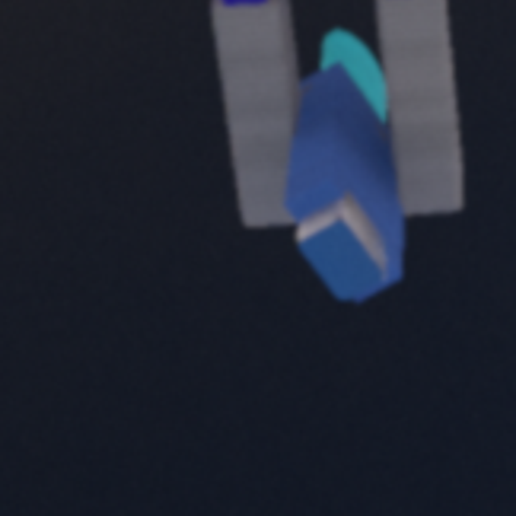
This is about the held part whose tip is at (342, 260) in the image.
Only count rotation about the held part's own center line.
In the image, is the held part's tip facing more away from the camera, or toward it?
toward

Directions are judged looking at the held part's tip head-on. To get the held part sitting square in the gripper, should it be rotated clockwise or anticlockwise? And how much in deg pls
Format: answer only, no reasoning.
27 deg clockwise

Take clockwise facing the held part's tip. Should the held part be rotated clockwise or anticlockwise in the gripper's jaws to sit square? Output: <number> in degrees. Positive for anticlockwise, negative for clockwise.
-27

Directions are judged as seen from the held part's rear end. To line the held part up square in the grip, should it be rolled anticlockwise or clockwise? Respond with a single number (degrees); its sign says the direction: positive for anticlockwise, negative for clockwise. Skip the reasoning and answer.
27

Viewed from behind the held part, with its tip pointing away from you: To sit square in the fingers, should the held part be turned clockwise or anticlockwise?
anticlockwise
